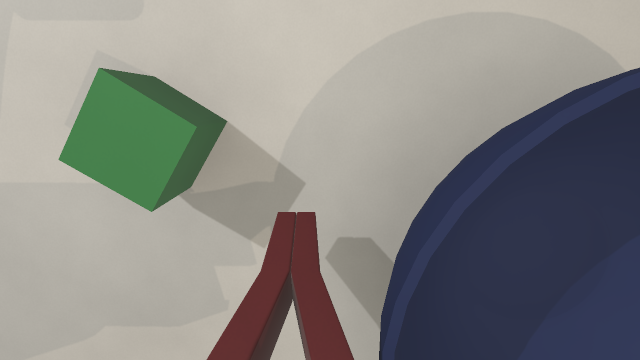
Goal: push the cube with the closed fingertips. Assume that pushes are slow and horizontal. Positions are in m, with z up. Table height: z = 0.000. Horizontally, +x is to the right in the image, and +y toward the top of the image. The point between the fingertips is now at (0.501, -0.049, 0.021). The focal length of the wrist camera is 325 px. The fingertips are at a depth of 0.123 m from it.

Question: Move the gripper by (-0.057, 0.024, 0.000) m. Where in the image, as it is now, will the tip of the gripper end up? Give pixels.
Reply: (140, 166)

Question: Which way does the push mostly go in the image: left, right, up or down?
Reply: left

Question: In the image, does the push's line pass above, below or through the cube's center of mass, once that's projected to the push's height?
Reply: Below it

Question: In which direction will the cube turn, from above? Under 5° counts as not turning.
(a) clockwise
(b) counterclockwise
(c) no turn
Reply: a

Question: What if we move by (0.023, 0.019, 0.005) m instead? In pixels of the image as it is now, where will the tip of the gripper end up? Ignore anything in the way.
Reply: (359, 184)
